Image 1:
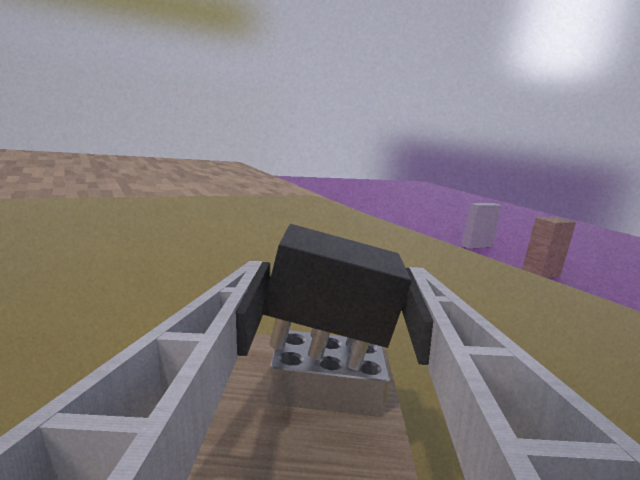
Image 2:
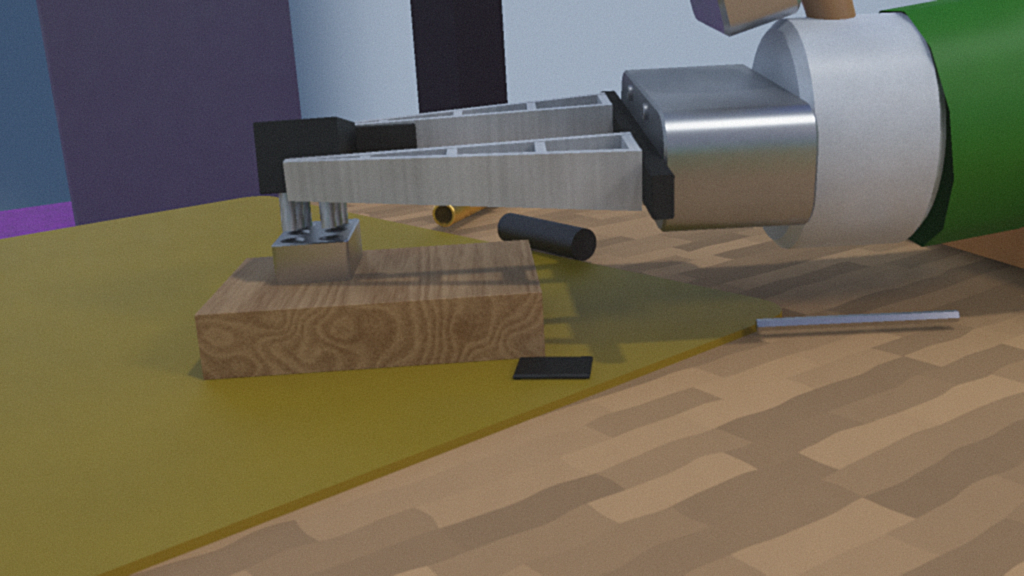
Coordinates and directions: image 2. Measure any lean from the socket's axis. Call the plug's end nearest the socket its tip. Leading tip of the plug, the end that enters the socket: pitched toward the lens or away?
Toward the lens
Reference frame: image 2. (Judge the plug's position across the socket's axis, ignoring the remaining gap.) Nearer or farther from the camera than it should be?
nearer
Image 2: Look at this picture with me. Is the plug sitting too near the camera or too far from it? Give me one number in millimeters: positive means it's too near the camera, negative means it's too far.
+5 mm
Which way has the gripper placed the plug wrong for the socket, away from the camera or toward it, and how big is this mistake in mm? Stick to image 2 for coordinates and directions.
Toward the camera, 5 mm.
